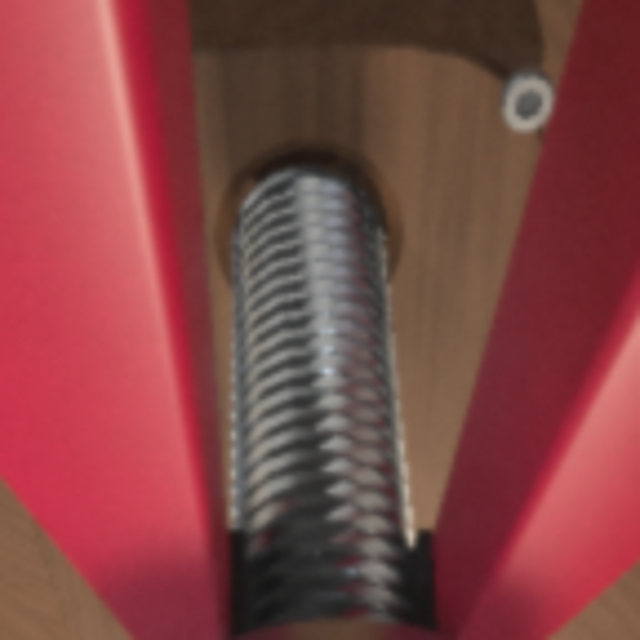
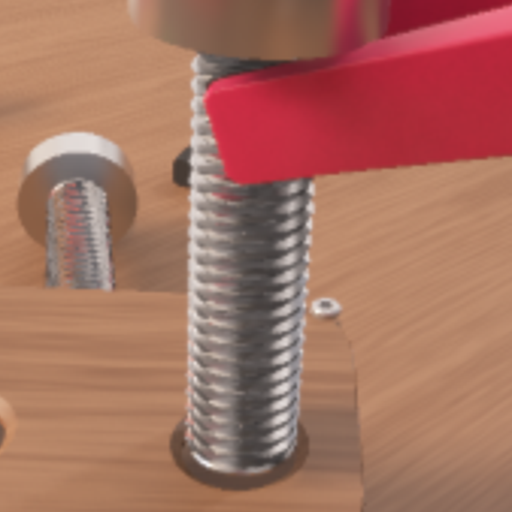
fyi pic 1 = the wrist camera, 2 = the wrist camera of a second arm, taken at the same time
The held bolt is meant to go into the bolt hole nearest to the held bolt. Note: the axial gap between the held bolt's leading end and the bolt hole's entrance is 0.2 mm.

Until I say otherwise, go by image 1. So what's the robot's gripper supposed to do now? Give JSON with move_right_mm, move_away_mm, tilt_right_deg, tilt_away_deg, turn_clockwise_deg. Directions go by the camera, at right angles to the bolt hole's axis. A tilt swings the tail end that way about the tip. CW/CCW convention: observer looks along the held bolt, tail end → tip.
{"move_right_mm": 0.2, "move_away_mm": 0.3, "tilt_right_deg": 0, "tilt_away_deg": 0, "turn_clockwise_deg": 0}
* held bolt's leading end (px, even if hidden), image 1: (307, 240)
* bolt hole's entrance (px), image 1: (309, 241)
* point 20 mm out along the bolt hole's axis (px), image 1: (314, 342)
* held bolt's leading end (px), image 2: (241, 441)
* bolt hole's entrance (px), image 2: (240, 442)
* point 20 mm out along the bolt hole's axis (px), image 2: (244, 350)
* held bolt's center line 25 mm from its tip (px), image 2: (246, 325)
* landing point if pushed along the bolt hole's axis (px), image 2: (241, 441)
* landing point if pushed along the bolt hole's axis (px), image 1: (307, 239)
